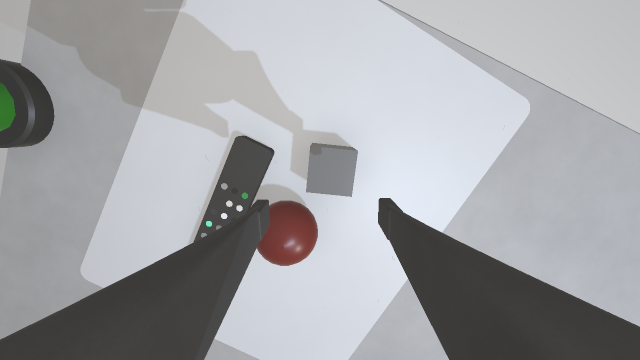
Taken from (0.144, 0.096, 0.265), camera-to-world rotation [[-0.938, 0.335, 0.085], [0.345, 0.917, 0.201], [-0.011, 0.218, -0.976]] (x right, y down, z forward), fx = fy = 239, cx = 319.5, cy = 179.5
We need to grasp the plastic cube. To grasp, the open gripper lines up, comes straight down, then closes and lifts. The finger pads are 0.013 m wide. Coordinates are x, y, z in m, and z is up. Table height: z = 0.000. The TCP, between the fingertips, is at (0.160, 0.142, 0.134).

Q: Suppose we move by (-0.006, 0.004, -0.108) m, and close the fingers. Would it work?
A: Yes.

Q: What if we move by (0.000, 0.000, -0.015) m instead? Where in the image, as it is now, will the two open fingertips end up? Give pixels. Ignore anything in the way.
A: (274, 203) and (372, 202)

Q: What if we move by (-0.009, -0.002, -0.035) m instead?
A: (290, 188) and (378, 187)

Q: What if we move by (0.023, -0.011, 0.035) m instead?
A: (195, 235) and (339, 234)

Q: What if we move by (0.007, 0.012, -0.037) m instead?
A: (277, 212) and (362, 211)

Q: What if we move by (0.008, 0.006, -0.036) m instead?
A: (273, 205) and (359, 204)

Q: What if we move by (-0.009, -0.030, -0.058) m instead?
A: (281, 149) and (361, 148)

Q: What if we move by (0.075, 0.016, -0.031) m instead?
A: (194, 249) and (278, 248)

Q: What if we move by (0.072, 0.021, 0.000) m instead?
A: (177, 278) and (277, 277)
